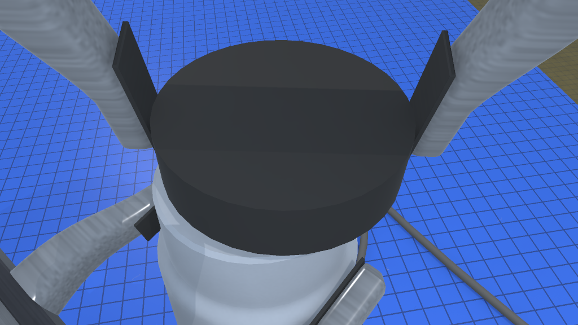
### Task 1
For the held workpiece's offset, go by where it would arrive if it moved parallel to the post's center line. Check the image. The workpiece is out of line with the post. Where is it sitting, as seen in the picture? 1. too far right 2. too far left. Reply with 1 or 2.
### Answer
1

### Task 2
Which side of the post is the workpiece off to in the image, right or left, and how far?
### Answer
Right, 5.8 mm

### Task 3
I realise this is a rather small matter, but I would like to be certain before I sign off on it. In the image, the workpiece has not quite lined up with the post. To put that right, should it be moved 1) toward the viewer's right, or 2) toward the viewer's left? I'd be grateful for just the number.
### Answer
2

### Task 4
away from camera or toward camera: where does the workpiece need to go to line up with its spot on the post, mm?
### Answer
away from camera, 0.7 mm
